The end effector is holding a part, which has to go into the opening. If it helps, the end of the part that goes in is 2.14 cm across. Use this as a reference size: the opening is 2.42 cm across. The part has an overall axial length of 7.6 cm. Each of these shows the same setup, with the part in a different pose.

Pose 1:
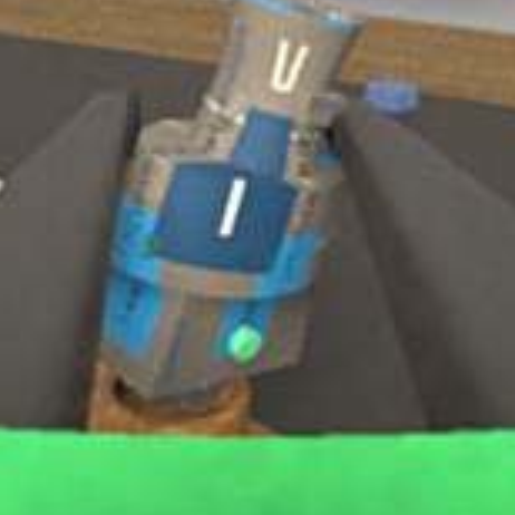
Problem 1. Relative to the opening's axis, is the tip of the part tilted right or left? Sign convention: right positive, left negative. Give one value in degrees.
-15
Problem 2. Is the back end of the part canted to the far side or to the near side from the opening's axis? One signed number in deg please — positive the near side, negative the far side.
-3
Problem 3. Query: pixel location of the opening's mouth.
x=173, y=385
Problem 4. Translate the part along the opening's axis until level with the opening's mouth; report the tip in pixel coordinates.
x=177, y=395
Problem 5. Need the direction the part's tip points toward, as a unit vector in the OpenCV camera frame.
[-0.27, 0.94, 0.22]

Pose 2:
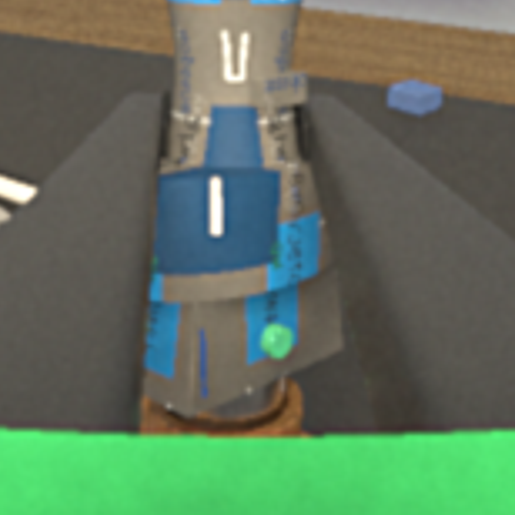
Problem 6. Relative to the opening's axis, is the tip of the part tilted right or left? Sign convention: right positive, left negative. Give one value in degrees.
1
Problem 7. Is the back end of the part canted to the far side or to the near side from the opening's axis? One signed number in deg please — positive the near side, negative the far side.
-7
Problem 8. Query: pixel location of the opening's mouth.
x=225, y=396
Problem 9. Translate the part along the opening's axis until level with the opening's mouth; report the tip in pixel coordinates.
x=226, y=402
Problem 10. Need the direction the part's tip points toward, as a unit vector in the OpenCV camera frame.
[0.00, 0.99, 0.16]
